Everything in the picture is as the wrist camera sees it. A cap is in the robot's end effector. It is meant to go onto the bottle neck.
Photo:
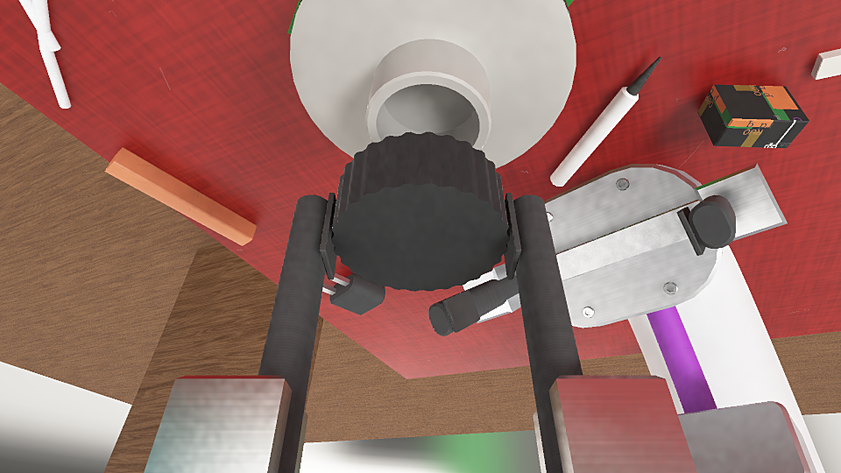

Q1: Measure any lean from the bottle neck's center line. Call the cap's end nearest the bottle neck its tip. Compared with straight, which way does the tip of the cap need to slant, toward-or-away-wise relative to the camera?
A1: Toward the camera

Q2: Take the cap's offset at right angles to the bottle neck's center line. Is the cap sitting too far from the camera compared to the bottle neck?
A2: Yes

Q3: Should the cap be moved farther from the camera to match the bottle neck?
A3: No

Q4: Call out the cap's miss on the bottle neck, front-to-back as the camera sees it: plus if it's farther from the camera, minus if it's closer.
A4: +3 mm

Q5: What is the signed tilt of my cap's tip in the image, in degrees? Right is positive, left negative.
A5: -3°

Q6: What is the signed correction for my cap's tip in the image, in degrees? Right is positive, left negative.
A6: 3°

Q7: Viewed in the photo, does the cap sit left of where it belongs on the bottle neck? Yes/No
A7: Yes
